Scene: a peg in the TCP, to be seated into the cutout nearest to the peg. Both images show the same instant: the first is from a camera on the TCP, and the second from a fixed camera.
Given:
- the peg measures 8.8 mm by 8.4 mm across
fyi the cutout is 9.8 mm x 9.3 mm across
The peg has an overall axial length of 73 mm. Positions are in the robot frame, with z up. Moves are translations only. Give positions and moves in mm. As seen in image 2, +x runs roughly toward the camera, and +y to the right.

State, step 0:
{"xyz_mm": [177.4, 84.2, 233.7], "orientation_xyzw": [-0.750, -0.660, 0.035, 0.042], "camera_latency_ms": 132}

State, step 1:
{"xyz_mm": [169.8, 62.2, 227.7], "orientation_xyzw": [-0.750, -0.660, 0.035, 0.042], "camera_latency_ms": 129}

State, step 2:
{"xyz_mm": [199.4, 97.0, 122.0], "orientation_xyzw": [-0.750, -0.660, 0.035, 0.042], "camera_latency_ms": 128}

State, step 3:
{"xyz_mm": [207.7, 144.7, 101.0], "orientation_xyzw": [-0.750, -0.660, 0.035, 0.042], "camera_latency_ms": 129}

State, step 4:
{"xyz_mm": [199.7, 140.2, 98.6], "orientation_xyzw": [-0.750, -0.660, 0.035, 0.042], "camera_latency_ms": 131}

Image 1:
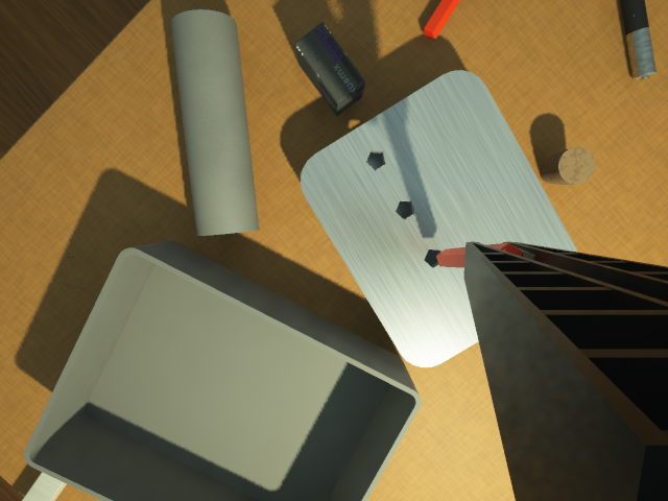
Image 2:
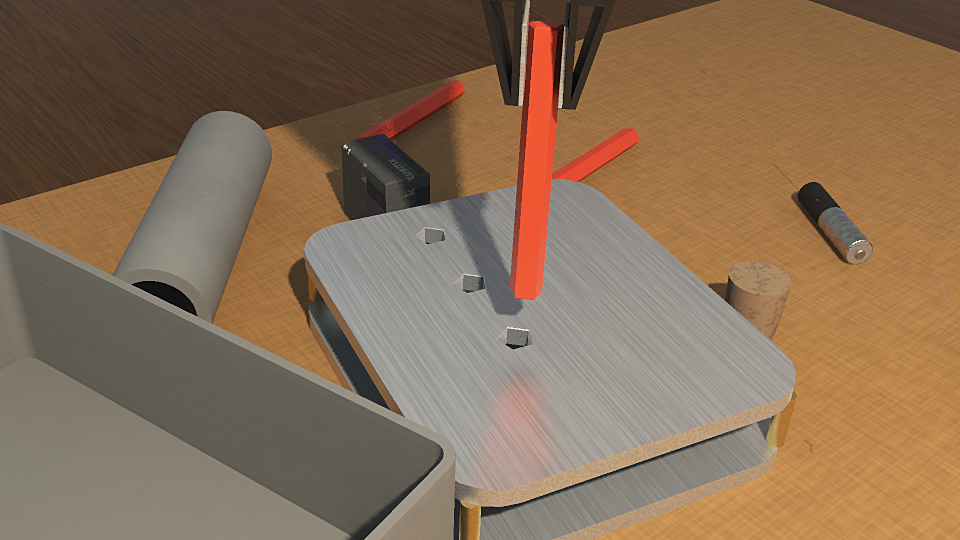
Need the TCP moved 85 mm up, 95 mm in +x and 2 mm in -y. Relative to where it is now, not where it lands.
[95.0, -2.0, 85.0]
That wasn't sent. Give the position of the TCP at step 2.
[199.4, 97.0, 122.0]
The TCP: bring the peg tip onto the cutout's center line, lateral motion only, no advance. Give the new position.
[200.6, 138.3, 98.6]
